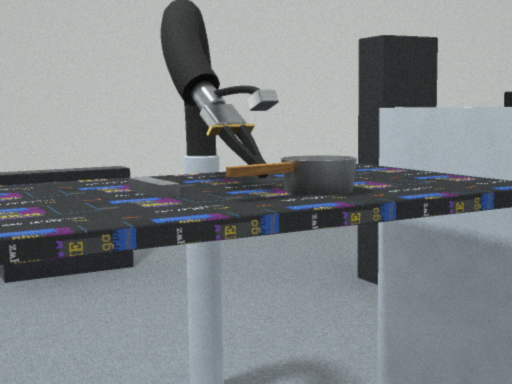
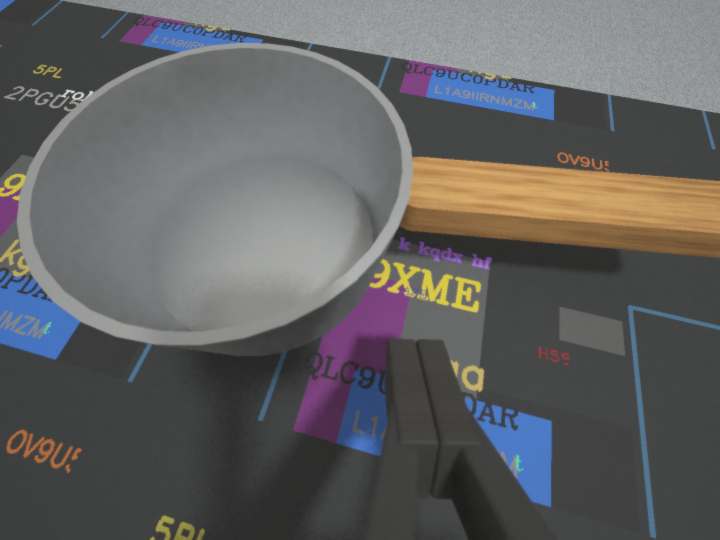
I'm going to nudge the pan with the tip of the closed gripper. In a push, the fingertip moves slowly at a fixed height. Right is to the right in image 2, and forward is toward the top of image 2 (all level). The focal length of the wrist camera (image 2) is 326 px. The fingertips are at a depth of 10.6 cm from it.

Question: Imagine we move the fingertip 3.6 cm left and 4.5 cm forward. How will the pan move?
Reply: It slides along with almost no turn.
